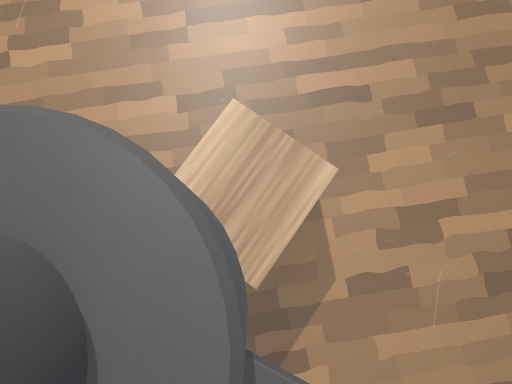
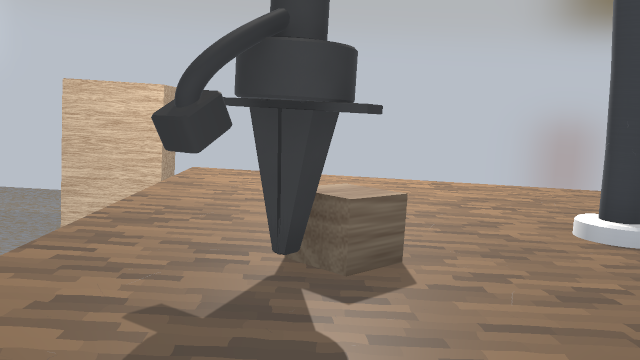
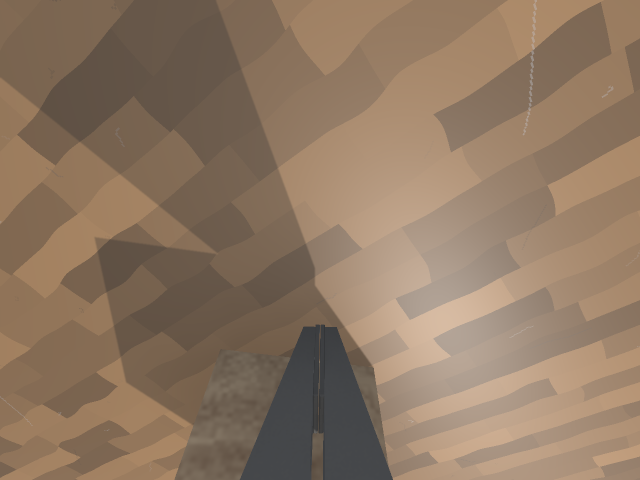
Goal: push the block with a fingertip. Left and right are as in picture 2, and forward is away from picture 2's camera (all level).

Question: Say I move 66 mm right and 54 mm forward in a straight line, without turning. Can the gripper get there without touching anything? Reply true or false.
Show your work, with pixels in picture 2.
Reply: Path of the gripper's tip: (286, 252) to (371, 241)
Height above the table: 13 mm to 13 mm
After 12 mm, a finger hits the block at (327, 194).
Answer: false
